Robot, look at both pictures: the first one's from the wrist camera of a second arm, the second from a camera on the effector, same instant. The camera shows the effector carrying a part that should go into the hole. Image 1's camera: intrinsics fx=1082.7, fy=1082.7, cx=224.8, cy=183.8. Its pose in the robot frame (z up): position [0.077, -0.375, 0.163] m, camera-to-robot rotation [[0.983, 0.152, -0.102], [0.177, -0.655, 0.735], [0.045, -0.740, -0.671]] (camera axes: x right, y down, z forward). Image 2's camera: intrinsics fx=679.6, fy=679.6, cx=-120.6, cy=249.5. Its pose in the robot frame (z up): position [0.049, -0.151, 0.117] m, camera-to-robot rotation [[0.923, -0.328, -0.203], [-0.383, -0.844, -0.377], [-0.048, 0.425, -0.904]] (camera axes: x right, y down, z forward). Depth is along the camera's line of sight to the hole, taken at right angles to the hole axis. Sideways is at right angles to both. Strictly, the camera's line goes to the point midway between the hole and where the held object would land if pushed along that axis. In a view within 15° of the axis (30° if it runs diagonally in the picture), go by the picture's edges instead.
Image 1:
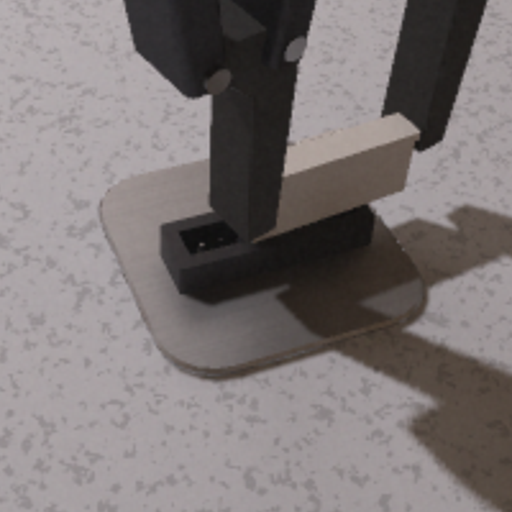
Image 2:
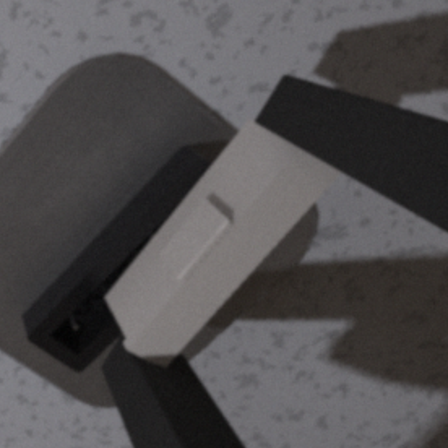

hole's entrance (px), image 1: [268, 221]
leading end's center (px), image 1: [322, 206]
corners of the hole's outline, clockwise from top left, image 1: [177, 231], [342, 190], [357, 212], [190, 255]
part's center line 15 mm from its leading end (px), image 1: [330, 151]
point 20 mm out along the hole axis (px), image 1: [276, 146]
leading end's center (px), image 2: [187, 222]
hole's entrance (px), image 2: [135, 274]
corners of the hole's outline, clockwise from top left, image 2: [201, 181], [231, 205], [78, 355], [49, 335]
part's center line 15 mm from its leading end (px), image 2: [225, 261]
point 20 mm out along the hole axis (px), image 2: [175, 336]
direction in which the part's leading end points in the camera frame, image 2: [0.04, -0.42, 0.91]
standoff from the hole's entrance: 0.3 mm
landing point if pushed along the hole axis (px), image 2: [187, 221]
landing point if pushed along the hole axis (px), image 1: [322, 207]

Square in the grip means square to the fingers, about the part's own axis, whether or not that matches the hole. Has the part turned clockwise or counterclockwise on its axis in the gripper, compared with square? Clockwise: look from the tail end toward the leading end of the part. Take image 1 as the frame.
clockwise

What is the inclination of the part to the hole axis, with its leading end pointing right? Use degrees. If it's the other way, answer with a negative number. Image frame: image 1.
0

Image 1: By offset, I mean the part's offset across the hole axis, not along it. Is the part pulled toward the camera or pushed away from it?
pushed

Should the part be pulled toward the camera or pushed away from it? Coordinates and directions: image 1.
pulled

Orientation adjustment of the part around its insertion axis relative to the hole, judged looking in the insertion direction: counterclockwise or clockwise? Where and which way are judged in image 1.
clockwise

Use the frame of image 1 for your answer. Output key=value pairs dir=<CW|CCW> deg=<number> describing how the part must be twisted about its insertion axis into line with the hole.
dir=CW deg=6
